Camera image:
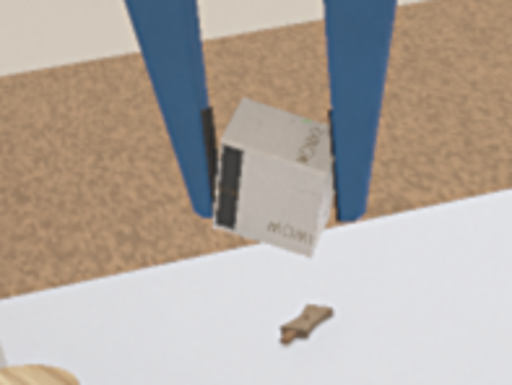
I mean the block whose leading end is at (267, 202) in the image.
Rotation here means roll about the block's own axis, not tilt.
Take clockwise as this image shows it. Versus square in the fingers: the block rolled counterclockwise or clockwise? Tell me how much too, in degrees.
20.9° clockwise
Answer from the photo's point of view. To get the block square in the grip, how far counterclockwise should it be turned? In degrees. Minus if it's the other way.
20.9
